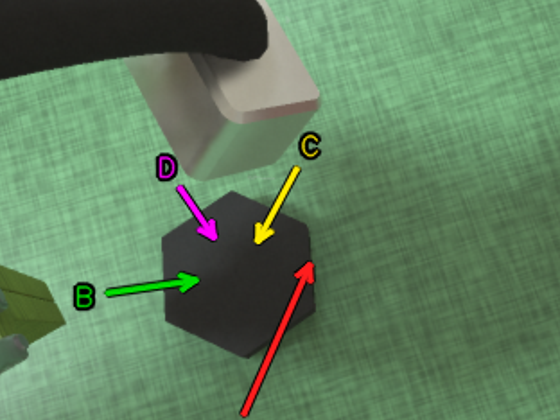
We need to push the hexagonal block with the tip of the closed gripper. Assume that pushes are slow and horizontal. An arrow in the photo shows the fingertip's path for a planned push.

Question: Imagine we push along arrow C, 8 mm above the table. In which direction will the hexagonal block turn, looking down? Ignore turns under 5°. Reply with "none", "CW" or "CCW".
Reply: none
